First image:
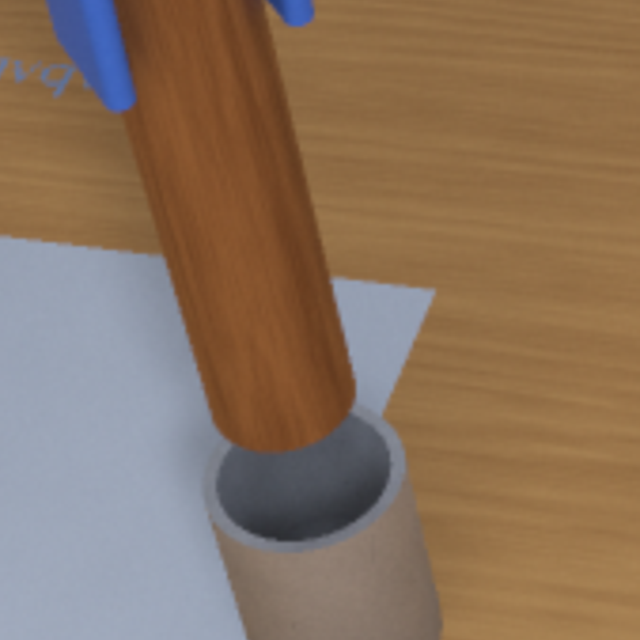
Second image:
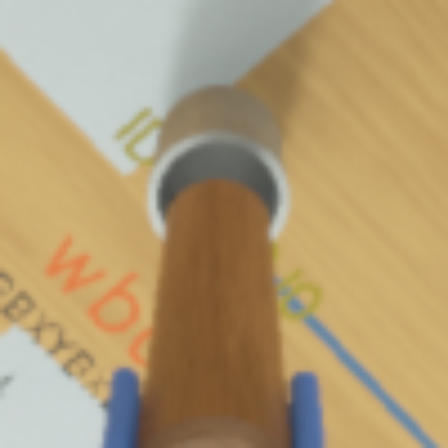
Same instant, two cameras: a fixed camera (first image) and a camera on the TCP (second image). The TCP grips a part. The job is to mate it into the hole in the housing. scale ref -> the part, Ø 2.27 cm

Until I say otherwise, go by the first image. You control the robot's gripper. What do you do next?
It's lined up and straight, so guide it straight in.
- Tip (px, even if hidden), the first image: [285, 406]
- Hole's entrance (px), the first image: [303, 473]
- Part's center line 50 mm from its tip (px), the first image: [221, 167]
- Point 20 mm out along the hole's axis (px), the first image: [280, 387]
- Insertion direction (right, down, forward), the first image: [0.16, 0.67, 0.73]
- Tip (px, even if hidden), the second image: [217, 225]
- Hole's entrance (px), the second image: [218, 200]
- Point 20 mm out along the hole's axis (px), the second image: [217, 233]
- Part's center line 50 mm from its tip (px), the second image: [215, 332]
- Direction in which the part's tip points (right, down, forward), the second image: [0.00, -0.41, 0.91]
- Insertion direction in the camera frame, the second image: [0.00, -0.41, 0.91]
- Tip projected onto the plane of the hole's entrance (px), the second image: [218, 200]
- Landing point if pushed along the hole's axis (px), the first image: [303, 473]
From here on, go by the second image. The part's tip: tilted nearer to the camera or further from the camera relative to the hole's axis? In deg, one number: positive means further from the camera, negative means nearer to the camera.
0
